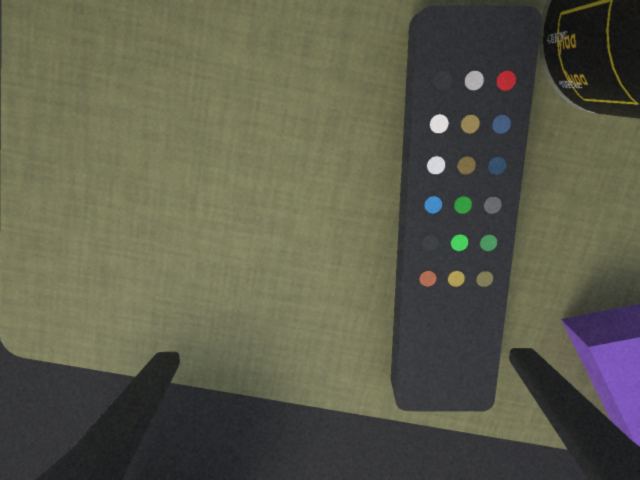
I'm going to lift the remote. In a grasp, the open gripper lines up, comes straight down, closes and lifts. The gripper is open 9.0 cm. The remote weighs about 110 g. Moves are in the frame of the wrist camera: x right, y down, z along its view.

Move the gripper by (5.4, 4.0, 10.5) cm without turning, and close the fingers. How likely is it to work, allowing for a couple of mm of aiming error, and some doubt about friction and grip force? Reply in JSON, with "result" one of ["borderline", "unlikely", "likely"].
{"result": "borderline"}

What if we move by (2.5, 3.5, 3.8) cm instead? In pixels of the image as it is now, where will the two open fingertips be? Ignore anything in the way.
(281, 432) and (540, 429)

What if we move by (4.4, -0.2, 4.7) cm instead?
(334, 322) and (581, 319)

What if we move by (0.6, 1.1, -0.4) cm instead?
(197, 402) and (536, 398)

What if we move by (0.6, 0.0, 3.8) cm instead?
(228, 332) and (486, 329)
